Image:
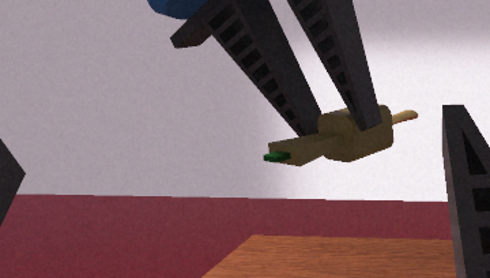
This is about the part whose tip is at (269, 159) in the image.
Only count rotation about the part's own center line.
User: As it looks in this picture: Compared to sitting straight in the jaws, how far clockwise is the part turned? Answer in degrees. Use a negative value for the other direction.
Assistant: 27.9

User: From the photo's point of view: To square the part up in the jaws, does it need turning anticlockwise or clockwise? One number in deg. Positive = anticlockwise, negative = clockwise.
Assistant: 27.9

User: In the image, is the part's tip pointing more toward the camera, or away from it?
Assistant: Toward

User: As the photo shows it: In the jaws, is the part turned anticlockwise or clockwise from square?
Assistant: Clockwise

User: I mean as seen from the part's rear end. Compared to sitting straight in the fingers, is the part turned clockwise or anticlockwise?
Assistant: Anticlockwise
